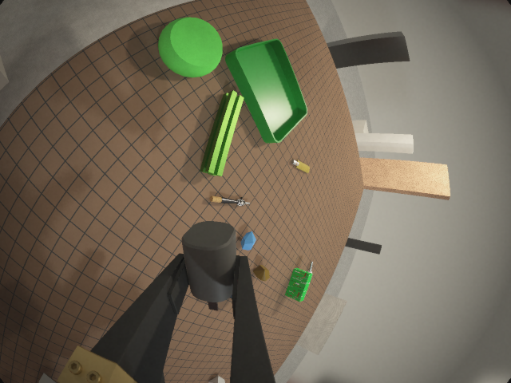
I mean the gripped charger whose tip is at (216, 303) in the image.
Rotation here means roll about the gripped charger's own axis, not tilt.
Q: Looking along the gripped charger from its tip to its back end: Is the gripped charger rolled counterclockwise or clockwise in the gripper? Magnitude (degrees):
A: Counterclockwise, 9°
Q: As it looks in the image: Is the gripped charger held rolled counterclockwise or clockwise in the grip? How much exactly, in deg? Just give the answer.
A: Clockwise, 9°
